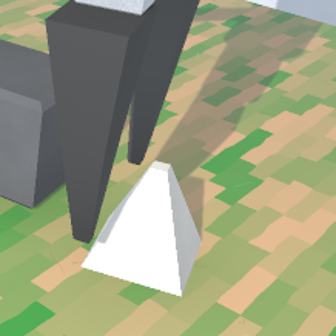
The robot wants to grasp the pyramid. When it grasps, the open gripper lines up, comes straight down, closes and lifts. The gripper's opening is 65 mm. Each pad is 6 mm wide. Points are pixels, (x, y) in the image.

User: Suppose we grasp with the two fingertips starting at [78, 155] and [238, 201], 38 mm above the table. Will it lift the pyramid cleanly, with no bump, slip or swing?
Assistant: Yes
